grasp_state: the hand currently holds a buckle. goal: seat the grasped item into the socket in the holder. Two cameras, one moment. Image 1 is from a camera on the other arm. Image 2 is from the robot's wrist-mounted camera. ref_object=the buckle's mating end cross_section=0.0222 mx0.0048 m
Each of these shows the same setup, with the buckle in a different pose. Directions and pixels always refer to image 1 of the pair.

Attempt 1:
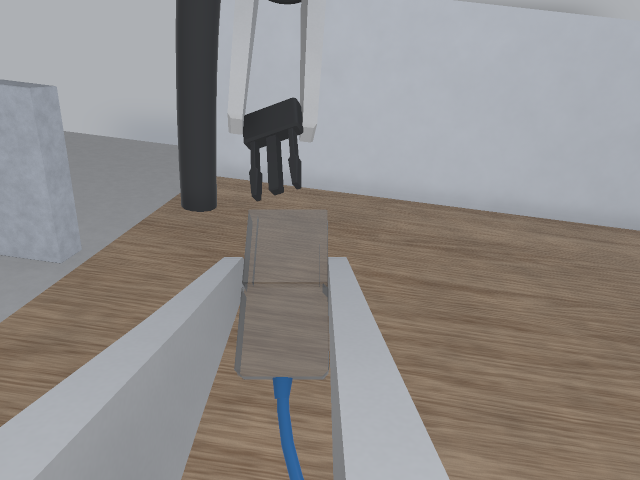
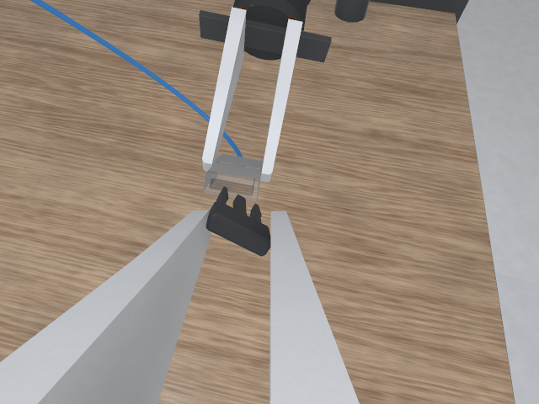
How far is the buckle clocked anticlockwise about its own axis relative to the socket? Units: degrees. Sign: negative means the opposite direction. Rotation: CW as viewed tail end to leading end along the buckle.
-21
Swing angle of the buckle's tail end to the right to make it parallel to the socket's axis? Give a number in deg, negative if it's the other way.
6
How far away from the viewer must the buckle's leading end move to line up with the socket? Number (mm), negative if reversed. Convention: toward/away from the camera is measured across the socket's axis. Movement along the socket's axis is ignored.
-3
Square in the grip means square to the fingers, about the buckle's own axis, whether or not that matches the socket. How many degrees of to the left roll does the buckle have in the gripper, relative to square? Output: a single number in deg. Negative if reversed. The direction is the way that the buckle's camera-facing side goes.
31
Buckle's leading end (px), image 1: (276, 192)

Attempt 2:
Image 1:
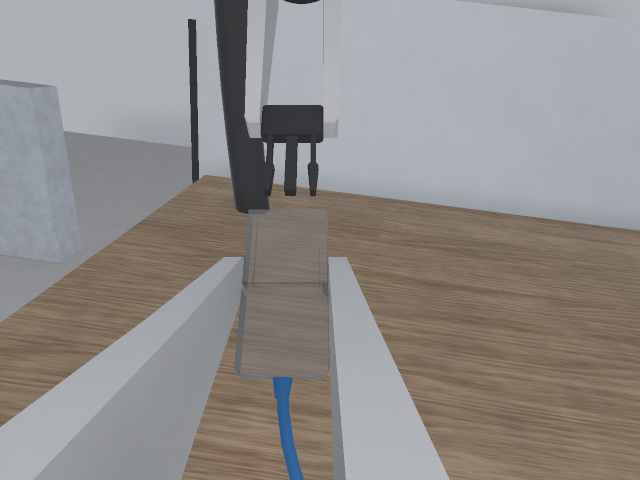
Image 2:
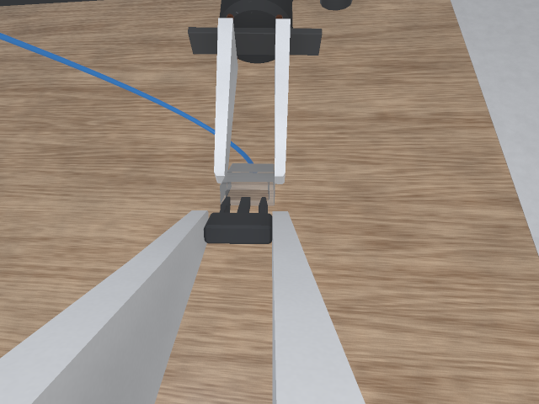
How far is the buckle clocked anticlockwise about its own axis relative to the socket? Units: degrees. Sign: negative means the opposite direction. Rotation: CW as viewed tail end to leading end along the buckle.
0
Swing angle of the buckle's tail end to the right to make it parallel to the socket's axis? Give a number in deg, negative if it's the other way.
0
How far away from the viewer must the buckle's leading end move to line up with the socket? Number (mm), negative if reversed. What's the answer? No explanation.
0
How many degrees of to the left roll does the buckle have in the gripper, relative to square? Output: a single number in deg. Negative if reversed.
0
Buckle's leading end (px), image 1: (290, 193)

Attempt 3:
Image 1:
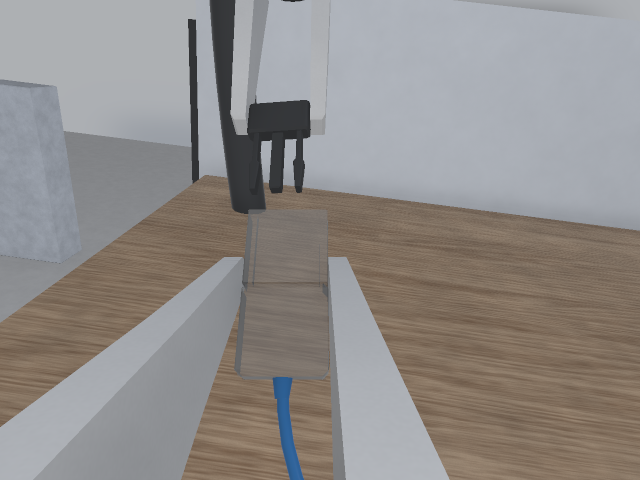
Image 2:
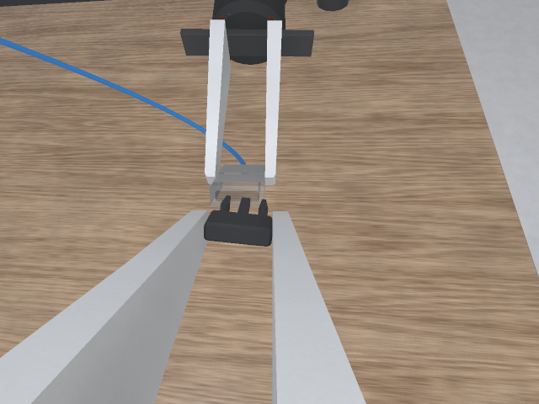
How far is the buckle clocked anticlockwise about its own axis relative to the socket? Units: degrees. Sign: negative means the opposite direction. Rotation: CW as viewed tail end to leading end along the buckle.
-6
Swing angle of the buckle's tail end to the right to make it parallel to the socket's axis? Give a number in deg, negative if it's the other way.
0
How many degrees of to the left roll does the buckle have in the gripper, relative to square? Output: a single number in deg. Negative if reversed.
6
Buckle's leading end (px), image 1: (275, 190)

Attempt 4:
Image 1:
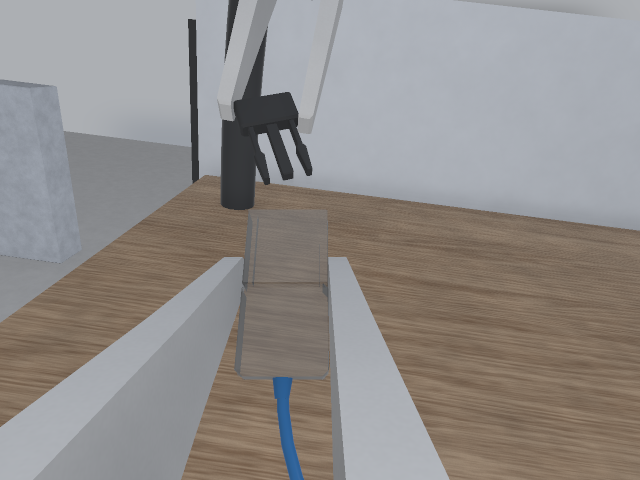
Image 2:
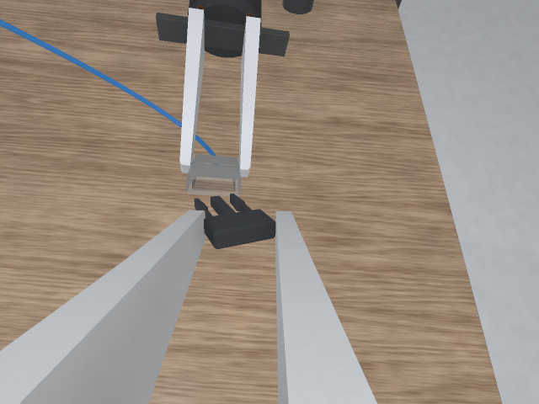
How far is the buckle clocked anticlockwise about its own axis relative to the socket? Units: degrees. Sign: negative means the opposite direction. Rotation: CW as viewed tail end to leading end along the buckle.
6
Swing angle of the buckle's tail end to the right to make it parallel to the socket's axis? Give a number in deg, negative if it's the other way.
18
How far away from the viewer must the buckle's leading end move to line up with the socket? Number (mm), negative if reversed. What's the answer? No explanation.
-2
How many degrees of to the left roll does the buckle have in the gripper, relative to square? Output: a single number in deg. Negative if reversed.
1
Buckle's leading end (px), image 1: (288, 176)

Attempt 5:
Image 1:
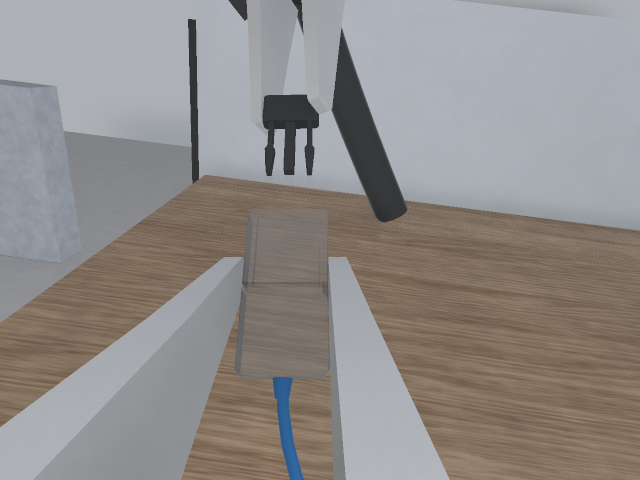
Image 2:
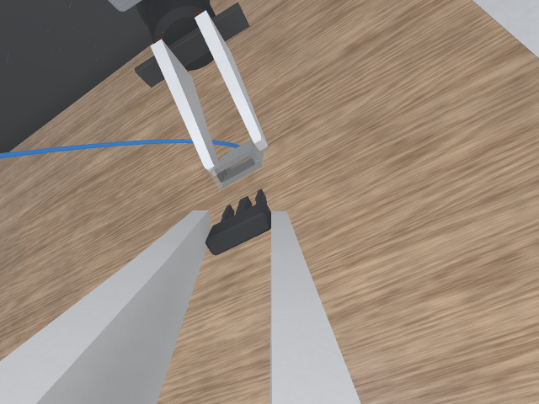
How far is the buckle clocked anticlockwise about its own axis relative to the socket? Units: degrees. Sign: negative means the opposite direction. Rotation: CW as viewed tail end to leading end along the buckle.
-2
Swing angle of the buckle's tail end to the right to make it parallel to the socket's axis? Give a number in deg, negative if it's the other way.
0
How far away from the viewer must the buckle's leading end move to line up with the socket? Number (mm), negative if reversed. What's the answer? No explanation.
-13
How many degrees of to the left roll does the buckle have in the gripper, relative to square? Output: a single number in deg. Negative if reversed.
-28
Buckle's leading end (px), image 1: (288, 172)

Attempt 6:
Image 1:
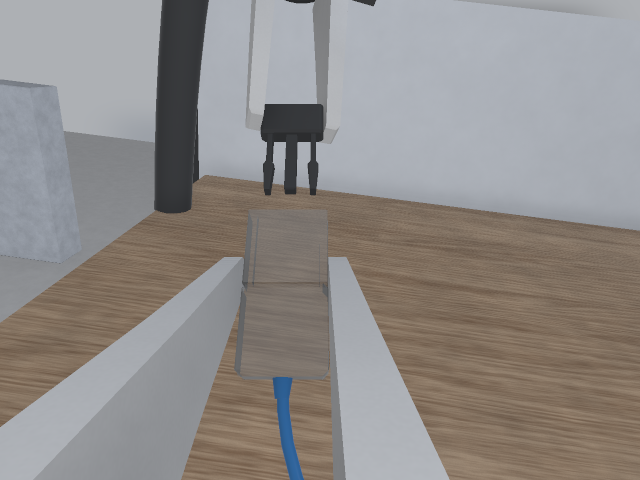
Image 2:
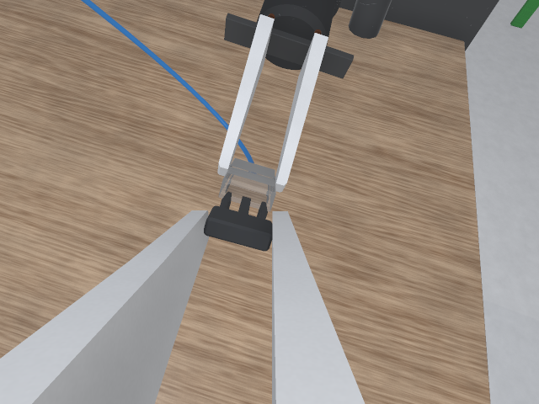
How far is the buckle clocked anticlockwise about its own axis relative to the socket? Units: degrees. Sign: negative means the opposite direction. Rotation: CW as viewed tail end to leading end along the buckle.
0
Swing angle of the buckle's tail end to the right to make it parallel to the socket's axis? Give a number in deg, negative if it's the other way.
0
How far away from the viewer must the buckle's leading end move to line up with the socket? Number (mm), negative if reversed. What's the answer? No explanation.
0
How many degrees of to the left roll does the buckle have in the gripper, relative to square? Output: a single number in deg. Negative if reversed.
16
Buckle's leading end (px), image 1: (290, 192)
